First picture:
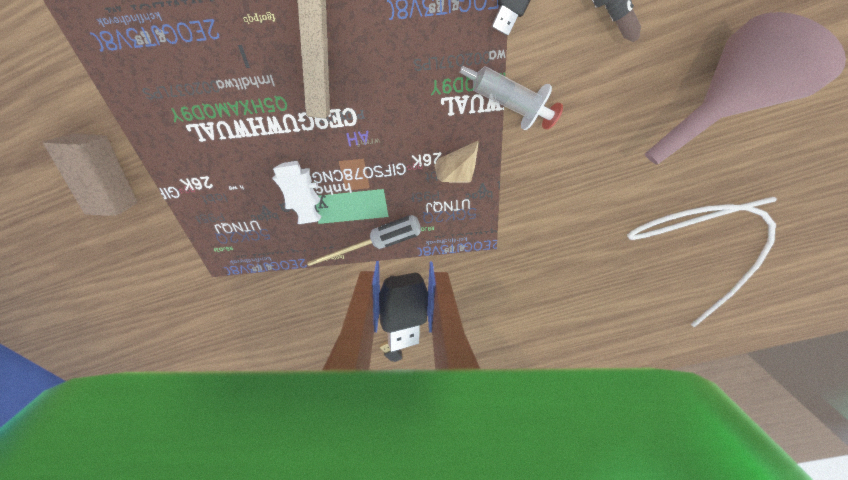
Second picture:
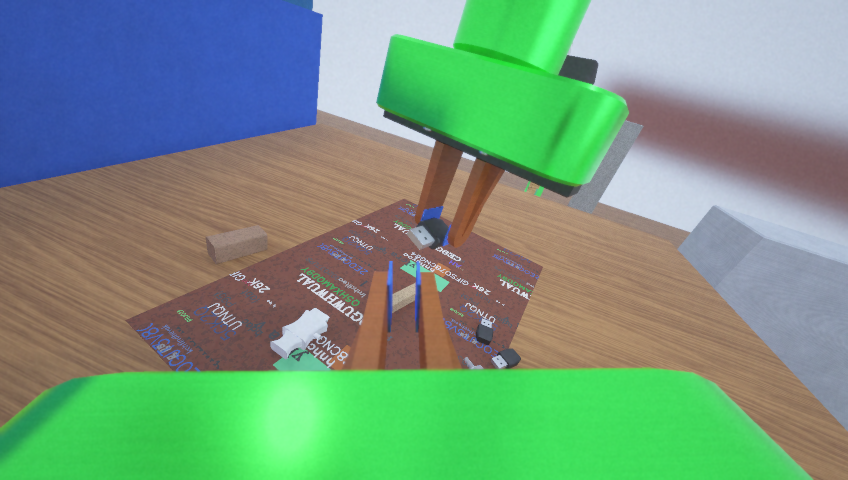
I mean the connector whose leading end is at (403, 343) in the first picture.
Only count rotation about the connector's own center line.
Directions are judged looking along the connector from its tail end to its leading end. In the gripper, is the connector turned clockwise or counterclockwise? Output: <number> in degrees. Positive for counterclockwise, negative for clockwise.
+19
